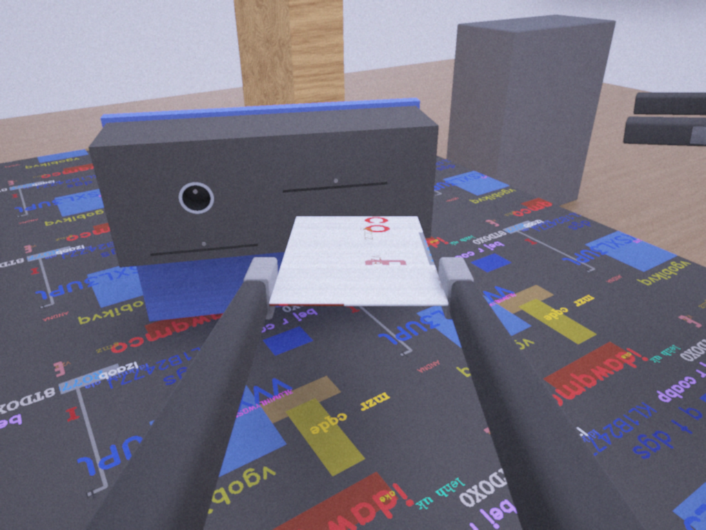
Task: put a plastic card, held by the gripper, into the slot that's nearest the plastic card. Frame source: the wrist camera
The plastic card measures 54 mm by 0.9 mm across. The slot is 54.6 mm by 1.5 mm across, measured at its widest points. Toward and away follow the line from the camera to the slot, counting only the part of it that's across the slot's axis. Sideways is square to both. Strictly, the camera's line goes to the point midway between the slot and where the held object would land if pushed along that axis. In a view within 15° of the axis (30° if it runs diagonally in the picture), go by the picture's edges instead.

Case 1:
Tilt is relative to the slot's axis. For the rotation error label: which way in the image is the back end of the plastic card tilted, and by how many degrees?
Left, 7.1°
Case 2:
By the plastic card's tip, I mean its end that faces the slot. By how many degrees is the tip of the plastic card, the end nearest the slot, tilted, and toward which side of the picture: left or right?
7.1° to the right
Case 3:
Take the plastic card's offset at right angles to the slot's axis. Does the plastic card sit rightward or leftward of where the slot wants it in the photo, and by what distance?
Rightward, 3.3 mm
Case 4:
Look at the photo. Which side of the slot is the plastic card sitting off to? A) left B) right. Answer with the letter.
B
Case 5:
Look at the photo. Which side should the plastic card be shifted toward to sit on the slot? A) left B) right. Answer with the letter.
A
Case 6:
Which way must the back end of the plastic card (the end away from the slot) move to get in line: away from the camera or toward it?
Away from the camera
